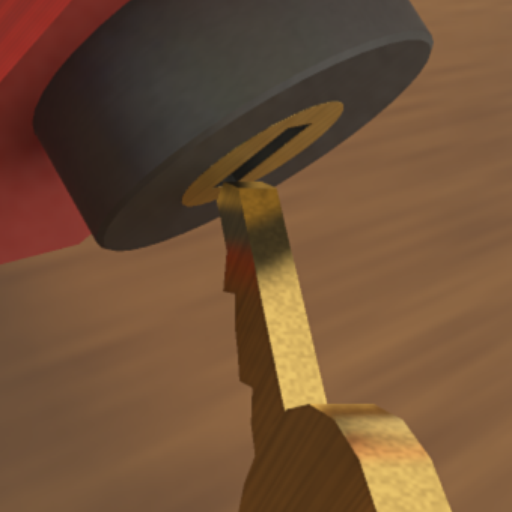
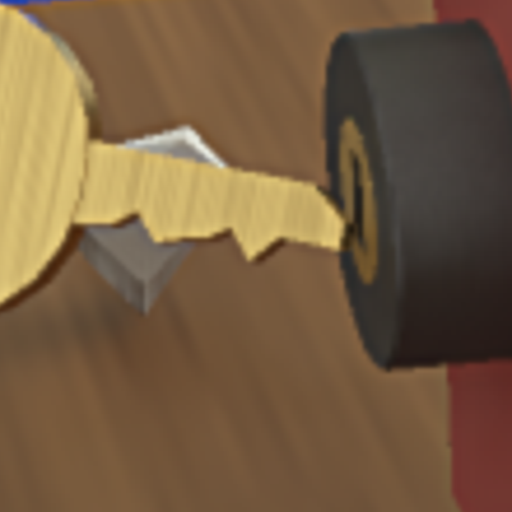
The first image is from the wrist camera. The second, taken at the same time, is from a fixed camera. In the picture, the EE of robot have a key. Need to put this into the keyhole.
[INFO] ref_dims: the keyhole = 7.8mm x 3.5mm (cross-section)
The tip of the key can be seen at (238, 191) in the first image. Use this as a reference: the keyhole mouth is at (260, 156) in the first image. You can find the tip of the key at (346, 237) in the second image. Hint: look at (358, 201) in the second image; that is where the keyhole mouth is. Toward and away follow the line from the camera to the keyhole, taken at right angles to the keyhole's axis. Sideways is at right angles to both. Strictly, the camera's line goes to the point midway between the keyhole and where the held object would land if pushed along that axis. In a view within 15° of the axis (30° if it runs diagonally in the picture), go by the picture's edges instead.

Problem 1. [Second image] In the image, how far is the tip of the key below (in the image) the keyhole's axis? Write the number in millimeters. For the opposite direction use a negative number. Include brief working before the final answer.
Tip at (346, 237), keyhole at (358, 201)
Gap along the axis ≈ 1.1 mm
Pushed straight in, it lands at (360, 236)
Its miss has a component of 34.9 px down in the image
Scale that way ≈ 12.58 px/mm
Offset = 34.9 / 12.58 = 2.8 mm
Answer: 2.8
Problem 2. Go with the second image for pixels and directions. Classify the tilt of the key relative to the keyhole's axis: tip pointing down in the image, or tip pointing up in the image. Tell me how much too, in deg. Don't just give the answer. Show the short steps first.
Tip at (346, 237)
20 mm back along its center line: (114, 190)
If it were straight, that would be at (97, 261)
The difference has a component of 69.4 px up in the image
At about 12.33 px/mm, that's 69.4 / 12.33 = 5.6 mm
Its rear end leans asin(5.6 / 20) = 16° that way, so its tip points down in the image
Answer: down, 16 degrees
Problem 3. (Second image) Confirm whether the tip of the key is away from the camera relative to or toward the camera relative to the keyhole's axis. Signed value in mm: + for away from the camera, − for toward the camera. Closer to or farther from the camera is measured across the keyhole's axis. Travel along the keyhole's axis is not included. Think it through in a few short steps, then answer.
The second image: tip at (346, 237), keyhole at (358, 201)
The first image: tip at (238, 191), keyhole at (260, 156)
Let g be the gap along the axis, d the offset away from the second image's camera, and s the offset downward in the second image
s ≈ 2.8 mm
In the second image it looks 1.3 mm out along the axis: 0.98 g + 0.18 d = 1.3
In the first image it looks -2.7 mm across the axis (right is positive): -0.82 d - 0.57 s = -2.7
Solving: g = 1.1 mm, d = 1.3 mm
Answer: 1.3
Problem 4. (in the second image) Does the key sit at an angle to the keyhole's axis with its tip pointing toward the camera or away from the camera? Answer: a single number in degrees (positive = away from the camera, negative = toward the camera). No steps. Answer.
-29
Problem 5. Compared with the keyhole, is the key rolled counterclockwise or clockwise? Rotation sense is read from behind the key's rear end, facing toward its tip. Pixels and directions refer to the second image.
counterclockwise
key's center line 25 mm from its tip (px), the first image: (298, 477)
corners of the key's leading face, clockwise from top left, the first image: (223, 181), (260, 181), (252, 200), (216, 200)
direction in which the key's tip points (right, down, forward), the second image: [0.83, 0.13, -0.54]
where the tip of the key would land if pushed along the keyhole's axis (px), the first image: (231, 179)
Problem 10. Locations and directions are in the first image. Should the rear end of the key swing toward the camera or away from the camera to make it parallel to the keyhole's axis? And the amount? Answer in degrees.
away, 30 degrees
